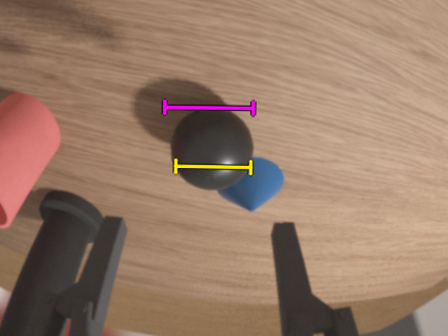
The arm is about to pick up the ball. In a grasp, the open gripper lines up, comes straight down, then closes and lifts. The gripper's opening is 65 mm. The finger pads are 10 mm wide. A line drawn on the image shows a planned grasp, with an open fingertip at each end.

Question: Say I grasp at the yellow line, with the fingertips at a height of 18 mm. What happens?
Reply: A finger catches its edge, and pushes it aside.
